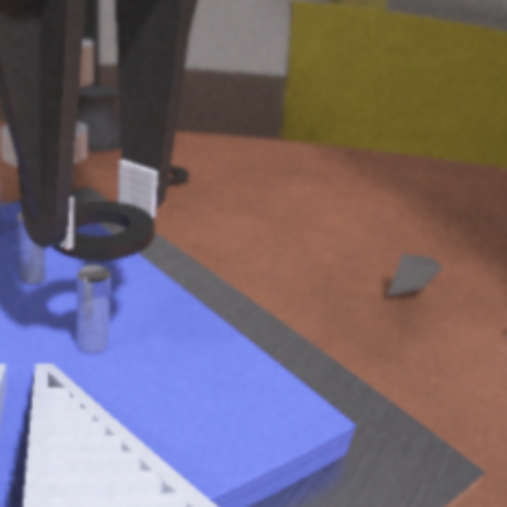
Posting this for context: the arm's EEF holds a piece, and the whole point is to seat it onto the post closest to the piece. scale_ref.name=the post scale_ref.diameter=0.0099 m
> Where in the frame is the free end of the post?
(93, 271)
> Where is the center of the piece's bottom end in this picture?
(100, 235)
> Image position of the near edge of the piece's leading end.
(100, 261)
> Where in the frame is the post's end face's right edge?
(107, 272)
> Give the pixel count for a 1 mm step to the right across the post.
3.4
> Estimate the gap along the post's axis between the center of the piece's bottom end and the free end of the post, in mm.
12.6 mm
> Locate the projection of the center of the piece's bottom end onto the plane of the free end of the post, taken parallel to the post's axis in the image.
(100, 275)
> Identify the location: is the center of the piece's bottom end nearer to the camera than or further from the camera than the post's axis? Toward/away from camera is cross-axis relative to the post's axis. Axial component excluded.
nearer
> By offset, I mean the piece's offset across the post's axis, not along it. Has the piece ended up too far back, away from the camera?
No
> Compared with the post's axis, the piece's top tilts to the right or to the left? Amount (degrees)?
left, 2°
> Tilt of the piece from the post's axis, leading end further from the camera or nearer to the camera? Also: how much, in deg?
further, 2°
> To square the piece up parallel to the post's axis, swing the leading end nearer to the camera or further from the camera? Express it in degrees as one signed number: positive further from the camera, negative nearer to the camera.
-2
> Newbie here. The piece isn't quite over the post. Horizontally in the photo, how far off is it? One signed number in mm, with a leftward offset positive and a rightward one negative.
-1.9 mm
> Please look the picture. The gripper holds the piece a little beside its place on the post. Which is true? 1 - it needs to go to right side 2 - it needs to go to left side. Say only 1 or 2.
2
